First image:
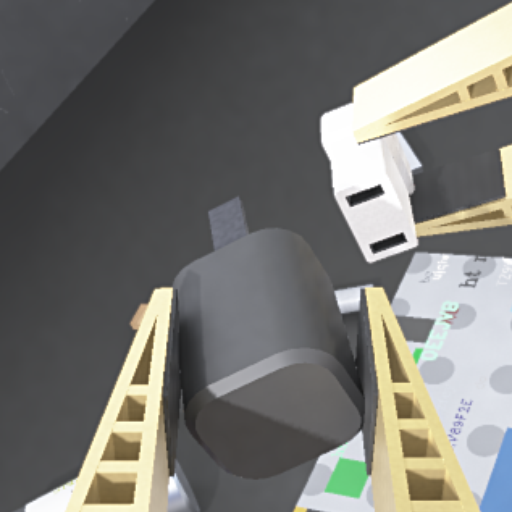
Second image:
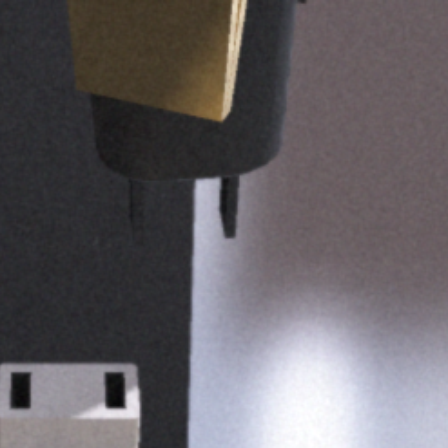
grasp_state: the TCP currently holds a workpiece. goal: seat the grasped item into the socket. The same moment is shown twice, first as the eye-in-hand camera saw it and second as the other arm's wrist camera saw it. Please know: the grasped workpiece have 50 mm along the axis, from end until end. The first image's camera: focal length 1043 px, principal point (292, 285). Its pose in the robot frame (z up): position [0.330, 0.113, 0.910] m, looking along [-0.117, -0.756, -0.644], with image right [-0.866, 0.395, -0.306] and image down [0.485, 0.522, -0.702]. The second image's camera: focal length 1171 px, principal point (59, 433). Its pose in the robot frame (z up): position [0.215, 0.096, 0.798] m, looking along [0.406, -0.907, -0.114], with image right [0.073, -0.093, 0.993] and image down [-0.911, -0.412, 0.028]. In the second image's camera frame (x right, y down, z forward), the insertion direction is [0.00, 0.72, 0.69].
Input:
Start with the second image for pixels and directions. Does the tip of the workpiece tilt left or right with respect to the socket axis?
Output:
right
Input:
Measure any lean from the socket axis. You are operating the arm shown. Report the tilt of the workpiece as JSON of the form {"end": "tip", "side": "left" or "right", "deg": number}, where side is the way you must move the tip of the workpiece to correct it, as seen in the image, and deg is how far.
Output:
{"end": "tip", "side": "left", "deg": 3}
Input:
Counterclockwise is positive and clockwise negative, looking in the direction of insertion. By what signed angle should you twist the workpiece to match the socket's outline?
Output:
-2°
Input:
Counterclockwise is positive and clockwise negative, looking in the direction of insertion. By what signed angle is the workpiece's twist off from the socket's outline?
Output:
+2°
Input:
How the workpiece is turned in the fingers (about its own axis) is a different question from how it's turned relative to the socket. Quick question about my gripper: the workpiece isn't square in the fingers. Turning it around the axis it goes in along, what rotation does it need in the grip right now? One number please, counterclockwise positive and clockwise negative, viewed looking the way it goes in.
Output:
-27°
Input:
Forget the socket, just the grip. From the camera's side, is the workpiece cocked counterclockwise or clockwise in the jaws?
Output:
counterclockwise
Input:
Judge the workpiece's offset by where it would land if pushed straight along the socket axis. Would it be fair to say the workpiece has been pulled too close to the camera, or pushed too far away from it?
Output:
pushed
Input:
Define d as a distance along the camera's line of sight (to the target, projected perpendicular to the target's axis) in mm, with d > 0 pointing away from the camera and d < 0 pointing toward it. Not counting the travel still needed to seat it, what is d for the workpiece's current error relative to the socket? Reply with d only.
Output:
23.0
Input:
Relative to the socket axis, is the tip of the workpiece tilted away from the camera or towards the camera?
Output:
away
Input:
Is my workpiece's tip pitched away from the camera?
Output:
Yes.
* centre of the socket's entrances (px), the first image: (377, 219)
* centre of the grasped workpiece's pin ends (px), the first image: (241, 229)
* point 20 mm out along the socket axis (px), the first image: (386, 282)
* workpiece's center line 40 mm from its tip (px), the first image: (270, 378)
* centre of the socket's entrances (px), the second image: (67, 390)
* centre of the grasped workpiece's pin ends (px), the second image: (182, 228)
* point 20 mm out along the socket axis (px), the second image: (68, 268)
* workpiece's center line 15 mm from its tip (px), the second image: (183, 141)
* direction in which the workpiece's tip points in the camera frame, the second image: [0.06, 0.64, 0.77]
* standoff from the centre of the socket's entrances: 11.1 mm
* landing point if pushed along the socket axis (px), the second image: (176, 292)
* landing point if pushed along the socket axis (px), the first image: (242, 196)
